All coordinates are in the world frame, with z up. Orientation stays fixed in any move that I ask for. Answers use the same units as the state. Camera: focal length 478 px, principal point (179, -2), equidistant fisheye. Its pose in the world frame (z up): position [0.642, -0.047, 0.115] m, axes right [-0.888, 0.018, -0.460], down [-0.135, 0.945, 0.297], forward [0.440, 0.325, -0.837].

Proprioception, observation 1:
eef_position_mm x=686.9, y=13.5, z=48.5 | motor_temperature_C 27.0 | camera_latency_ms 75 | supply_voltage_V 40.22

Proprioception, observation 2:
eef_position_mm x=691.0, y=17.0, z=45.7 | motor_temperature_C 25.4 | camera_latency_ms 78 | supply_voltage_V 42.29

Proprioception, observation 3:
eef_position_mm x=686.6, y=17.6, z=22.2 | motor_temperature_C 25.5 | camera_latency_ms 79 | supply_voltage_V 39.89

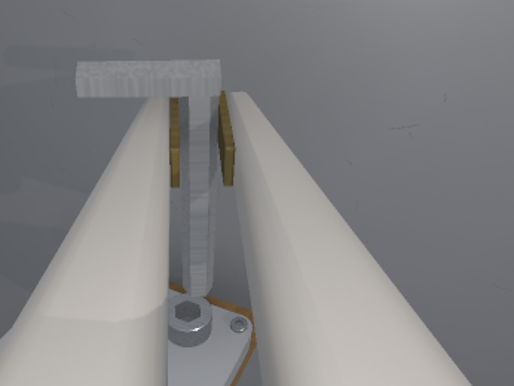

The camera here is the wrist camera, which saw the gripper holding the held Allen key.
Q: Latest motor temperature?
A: 25.5 C
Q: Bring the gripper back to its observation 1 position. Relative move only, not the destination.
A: x=0.3, y=-4.1, z=26.3
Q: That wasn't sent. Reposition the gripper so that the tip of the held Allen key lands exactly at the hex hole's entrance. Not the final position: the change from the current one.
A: x=4.1, y=18.4, z=-0.8
